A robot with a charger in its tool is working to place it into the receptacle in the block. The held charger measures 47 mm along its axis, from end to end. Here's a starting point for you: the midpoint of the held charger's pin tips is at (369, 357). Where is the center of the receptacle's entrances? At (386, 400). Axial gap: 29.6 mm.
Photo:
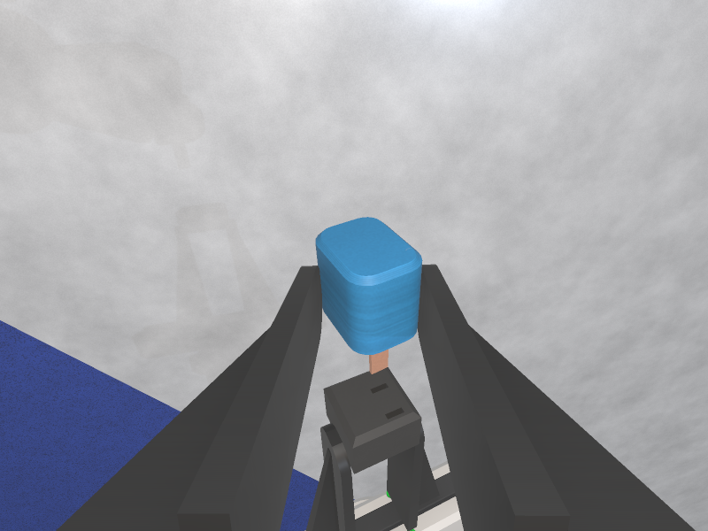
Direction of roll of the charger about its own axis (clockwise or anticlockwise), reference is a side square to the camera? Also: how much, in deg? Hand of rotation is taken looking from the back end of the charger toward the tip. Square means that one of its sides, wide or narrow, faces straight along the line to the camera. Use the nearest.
28.9° anticlockwise
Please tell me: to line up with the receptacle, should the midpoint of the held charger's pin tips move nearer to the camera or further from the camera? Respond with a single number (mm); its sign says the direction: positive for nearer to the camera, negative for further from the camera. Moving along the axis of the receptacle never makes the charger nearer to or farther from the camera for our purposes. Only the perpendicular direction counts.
-4.2
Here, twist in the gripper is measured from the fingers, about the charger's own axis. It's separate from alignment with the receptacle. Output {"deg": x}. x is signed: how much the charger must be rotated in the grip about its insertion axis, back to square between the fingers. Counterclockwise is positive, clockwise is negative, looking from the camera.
{"deg": -29.5}
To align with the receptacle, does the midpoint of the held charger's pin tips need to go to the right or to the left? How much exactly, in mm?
6.4 mm right
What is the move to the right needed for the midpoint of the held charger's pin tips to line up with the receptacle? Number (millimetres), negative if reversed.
6.4
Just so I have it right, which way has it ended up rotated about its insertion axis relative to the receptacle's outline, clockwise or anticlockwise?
Anticlockwise
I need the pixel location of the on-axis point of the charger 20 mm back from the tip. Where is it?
(368, 314)
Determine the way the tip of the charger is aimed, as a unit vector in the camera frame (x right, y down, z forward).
[0.03, 0.81, 0.59]
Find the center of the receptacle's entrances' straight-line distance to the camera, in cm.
17.9 cm
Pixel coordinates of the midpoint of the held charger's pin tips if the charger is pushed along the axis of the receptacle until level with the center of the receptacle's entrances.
(370, 409)
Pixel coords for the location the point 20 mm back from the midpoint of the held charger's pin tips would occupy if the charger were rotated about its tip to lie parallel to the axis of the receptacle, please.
(368, 314)
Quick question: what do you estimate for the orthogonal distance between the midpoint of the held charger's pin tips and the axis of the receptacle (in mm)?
7.7
